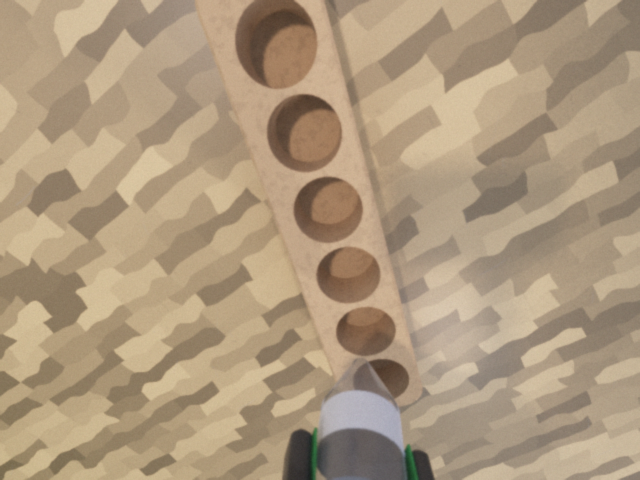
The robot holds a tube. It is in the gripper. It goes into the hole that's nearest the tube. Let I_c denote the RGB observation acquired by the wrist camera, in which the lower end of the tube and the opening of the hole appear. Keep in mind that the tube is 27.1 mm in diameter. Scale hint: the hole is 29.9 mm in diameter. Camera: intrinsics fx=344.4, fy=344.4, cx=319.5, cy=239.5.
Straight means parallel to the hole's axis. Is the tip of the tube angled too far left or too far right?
Too far right

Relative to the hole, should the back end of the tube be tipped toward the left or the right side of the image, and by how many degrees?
Toward the right side, 5 degrees

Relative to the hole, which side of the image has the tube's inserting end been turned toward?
Right

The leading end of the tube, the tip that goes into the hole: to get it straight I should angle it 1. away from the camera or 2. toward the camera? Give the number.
2

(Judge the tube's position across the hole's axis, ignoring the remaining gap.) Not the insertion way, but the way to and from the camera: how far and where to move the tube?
7 mm farther from the camera

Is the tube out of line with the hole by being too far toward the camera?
Yes

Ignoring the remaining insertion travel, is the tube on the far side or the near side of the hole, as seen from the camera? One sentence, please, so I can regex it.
It is on the near side.

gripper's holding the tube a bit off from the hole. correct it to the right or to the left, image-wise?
to the right

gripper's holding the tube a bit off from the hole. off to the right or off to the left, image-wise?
to the left
